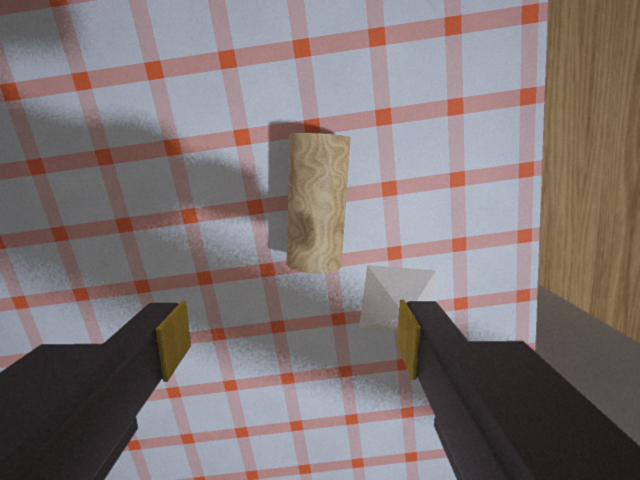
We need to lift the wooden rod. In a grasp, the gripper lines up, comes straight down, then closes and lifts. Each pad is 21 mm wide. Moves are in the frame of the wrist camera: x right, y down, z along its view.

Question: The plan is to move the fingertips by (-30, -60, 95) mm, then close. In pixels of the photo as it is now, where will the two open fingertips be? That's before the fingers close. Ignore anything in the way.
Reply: (201, 204) and (323, 203)

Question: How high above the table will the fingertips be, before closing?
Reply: 11 mm

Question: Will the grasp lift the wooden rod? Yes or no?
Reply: No

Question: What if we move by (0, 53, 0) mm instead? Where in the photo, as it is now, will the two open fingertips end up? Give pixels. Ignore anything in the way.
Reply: (189, 453) and (398, 451)

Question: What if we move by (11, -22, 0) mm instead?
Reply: (216, 270) and (425, 269)

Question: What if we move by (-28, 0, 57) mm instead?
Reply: (181, 298) and (327, 297)

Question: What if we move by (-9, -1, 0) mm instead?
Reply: (168, 322) and (377, 320)

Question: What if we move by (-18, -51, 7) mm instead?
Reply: (154, 201) and (352, 200)

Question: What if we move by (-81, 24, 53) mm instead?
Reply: (85, 342) and (235, 341)

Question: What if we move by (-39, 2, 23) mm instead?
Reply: (128, 314) and (306, 313)

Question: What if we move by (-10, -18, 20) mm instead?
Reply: (184, 273) and (366, 272)
